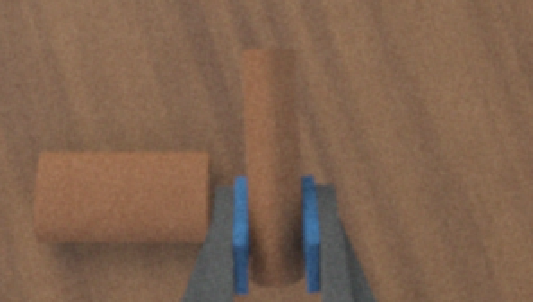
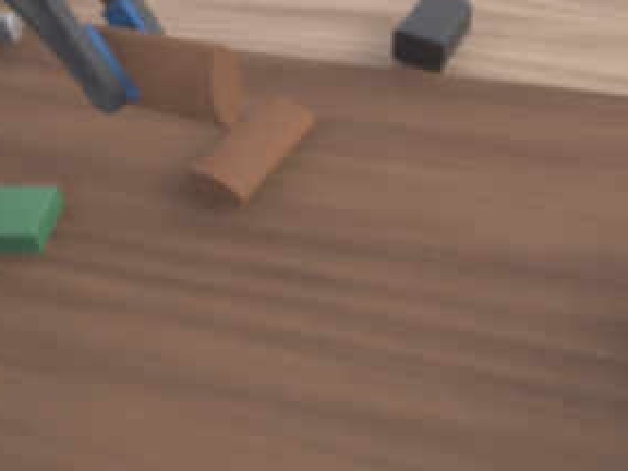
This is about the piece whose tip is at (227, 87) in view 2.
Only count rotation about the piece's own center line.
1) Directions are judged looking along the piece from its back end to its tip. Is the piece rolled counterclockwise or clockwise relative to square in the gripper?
Counterclockwise

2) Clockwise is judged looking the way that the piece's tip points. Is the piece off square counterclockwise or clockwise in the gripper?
Counterclockwise
